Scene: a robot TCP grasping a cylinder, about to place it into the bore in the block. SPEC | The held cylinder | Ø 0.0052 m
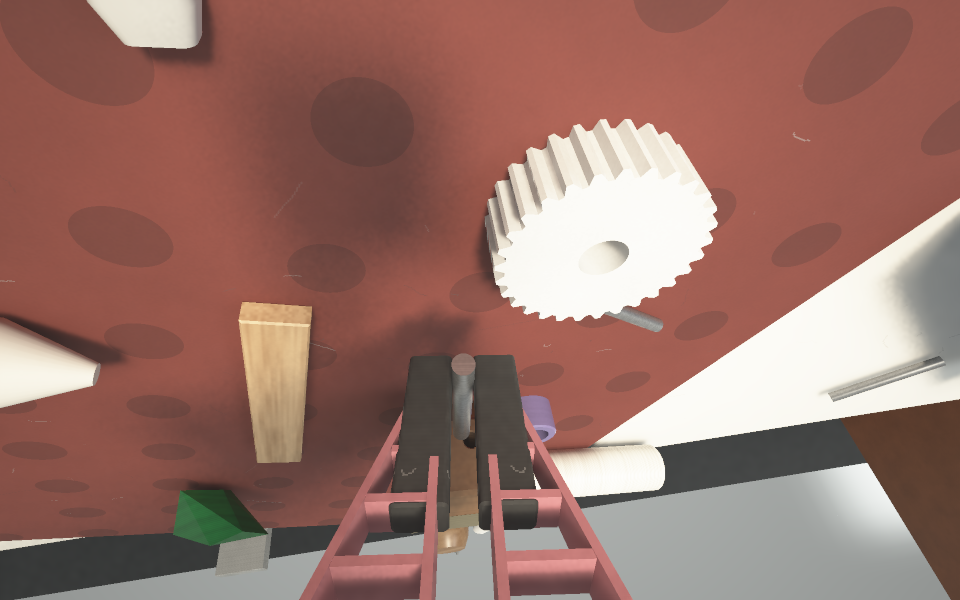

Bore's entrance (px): (471, 439)
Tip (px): (461, 431)
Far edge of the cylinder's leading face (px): (463, 423)
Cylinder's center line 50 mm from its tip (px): (463, 367)
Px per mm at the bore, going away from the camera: 2.7
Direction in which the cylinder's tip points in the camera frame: [-0.04, 0.52, 0.85]
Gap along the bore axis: 23.7 mm
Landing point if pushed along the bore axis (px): (454, 457)
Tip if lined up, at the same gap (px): (480, 411)

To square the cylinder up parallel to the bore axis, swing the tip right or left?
Left

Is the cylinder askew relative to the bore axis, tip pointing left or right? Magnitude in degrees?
Right, 3°

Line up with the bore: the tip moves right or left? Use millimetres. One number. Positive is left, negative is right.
-3.9

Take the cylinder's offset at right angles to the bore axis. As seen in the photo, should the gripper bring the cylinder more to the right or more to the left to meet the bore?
It should bring it more to the right.

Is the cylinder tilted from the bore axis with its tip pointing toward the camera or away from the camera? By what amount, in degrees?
Away, 7°

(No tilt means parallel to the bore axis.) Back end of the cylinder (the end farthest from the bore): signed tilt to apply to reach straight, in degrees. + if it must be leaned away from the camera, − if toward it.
7°

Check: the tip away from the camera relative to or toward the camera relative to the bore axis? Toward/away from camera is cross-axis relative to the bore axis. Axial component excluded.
Toward

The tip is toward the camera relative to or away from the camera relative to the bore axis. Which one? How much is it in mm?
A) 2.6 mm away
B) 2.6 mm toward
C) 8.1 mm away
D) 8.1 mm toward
D
